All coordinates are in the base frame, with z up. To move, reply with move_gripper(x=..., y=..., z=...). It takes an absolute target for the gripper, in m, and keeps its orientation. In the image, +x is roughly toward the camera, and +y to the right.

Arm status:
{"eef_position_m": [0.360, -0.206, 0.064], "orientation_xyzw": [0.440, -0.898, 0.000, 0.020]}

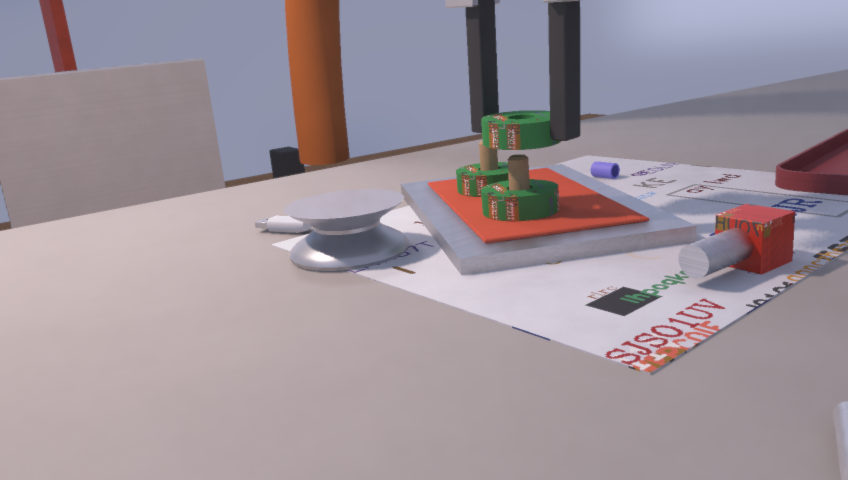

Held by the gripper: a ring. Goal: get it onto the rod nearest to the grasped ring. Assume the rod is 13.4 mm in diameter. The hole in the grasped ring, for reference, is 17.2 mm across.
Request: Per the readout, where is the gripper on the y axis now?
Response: -0.206 m
